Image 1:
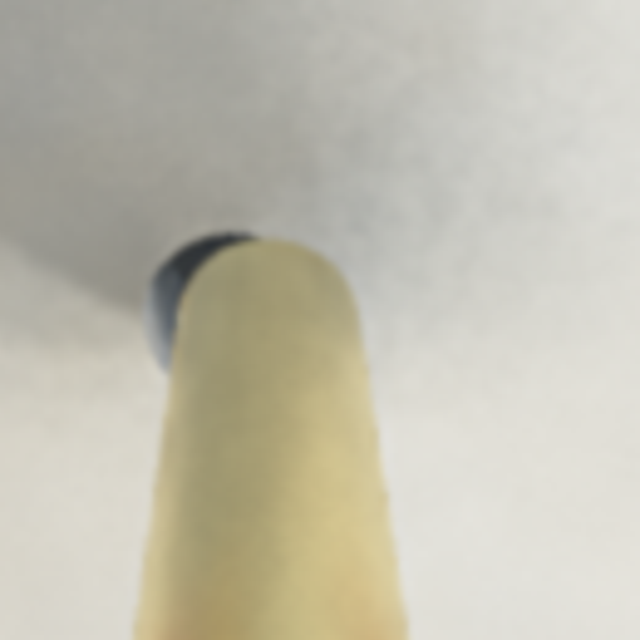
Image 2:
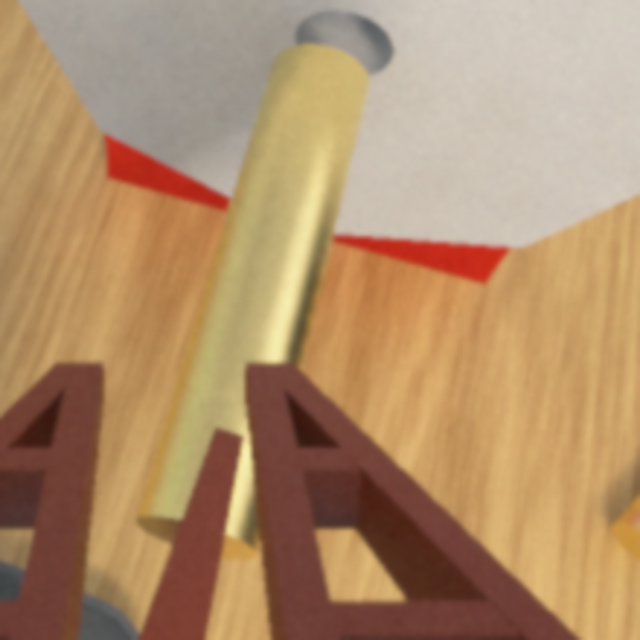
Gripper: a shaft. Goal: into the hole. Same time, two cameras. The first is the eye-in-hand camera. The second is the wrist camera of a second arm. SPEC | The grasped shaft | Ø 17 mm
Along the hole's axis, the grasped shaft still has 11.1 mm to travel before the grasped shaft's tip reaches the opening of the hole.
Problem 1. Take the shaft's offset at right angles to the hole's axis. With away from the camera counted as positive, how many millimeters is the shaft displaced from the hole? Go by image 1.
-3 mm
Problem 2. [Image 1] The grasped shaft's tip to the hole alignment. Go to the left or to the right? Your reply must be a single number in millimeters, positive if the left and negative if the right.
4
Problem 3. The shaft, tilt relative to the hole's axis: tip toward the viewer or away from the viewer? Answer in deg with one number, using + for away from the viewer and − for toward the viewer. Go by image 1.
-1
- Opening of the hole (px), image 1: (231, 319)
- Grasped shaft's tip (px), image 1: (268, 328)
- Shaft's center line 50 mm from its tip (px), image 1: (270, 560)
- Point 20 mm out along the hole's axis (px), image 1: (227, 385)
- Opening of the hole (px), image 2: (343, 45)
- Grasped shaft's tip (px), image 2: (319, 77)
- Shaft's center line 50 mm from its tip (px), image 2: (248, 341)
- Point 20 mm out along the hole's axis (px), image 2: (317, 136)
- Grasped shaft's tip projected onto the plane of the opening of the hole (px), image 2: (334, 28)
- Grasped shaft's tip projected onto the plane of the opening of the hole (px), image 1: (269, 294)
